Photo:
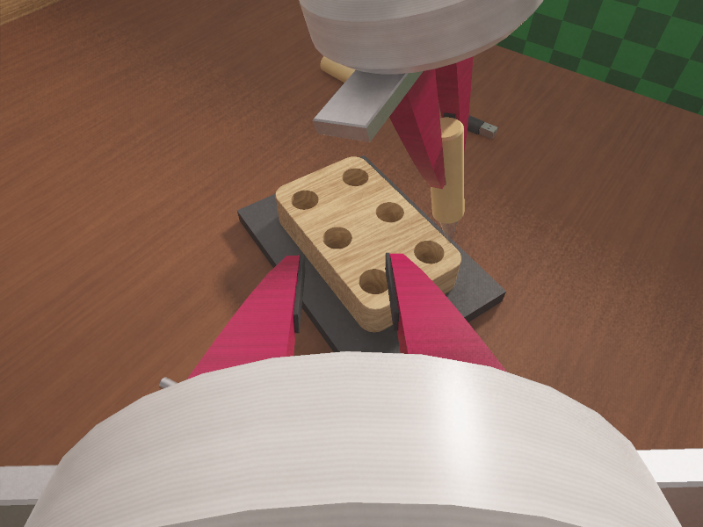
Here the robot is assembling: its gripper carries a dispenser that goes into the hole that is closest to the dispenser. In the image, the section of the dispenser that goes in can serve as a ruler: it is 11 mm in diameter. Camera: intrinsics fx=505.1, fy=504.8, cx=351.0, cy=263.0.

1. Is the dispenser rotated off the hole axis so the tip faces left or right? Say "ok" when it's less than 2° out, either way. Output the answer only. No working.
right

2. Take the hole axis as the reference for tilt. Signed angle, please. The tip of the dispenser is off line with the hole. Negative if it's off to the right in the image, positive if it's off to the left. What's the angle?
-10°

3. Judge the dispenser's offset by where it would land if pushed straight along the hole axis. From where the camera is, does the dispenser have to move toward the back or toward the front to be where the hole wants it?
back

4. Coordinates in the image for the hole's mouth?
[429, 251]

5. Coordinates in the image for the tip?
[449, 242]

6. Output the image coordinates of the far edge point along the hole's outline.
[431, 240]

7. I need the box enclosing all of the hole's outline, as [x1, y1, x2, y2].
[413, 240, 444, 263]

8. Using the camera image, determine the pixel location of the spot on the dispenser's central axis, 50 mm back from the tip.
[446, 170]

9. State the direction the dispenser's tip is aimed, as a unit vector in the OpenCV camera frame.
[0.17, 0.62, 0.76]

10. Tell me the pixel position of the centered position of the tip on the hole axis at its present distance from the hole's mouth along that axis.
[433, 228]

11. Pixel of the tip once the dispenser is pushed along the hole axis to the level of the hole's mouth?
[444, 265]

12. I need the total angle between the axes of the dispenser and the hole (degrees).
10°
